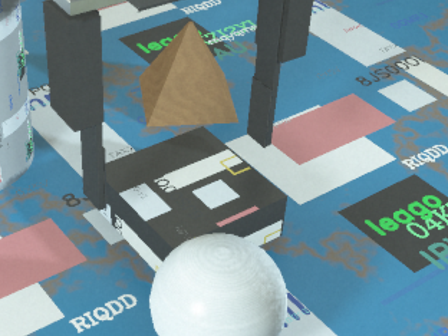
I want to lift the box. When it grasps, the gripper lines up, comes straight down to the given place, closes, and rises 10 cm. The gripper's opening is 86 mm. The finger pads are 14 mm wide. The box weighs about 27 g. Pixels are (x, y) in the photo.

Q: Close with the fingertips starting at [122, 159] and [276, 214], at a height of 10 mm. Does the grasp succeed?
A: No
